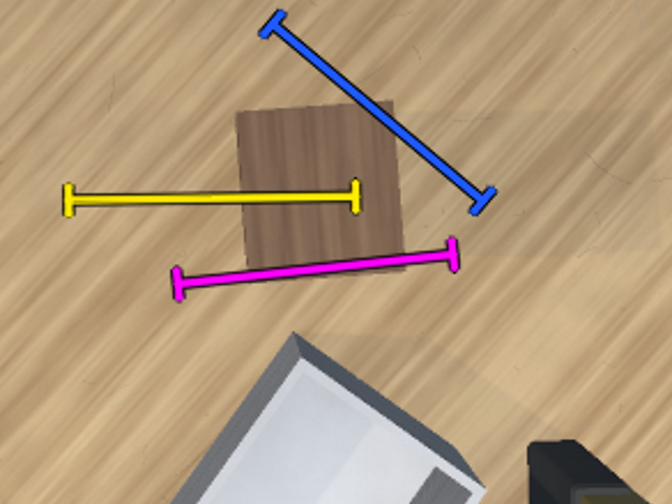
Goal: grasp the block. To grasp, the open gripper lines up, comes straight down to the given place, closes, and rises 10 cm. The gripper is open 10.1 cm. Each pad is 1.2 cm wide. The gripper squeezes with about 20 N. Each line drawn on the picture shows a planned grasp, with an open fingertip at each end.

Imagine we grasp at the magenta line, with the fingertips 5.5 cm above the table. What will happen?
It's held firmly, and lifts cleanly.
